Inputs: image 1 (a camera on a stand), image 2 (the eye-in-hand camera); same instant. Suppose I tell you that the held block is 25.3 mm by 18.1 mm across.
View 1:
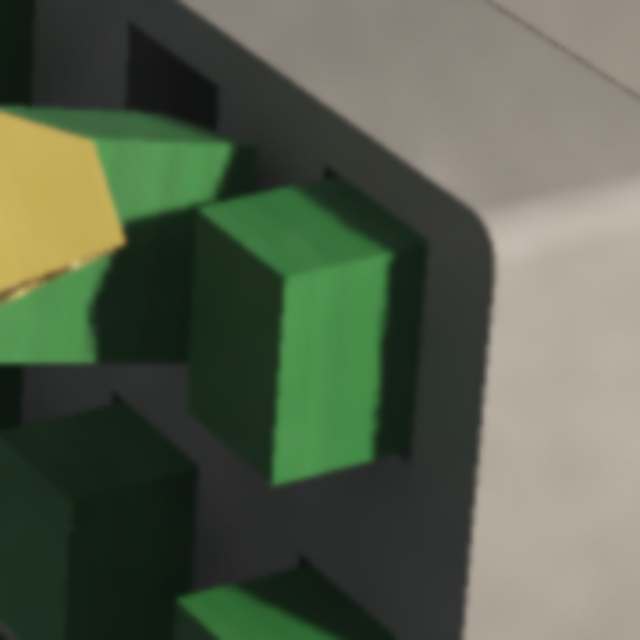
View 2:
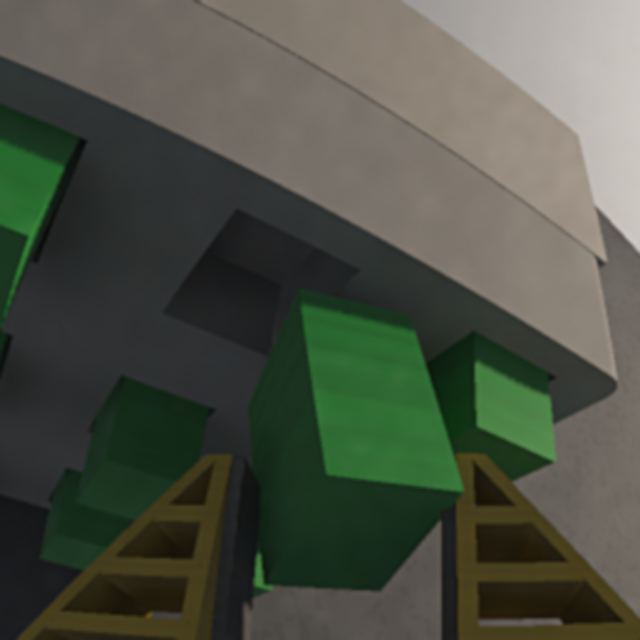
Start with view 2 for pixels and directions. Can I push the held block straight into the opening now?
No. Swing the held block's back end 10° left and 13° farther from the camera, pivoting on its leading end. Turn it 11° clockwise, as seen from its back end. Move the held block 12.6 mm left and 8.2 mm closer to the camera. Then push it straight in.
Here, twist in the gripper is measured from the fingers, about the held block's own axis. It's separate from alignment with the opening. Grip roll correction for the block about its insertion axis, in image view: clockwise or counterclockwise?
counterclockwise
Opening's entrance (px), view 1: (168, 160)
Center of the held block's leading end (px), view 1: (191, 238)
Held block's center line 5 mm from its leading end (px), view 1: (157, 237)
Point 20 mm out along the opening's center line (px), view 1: (18, 193)
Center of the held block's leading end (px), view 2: (324, 362)
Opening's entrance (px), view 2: (254, 291)
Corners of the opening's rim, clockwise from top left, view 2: (236, 208), (360, 270), (269, 357), (161, 313)
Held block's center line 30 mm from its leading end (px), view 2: (353, 519)
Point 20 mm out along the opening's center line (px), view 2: (233, 402)
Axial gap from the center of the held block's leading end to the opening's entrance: 5.6 mm
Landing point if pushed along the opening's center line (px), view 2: (327, 334)
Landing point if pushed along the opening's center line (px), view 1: (233, 228)
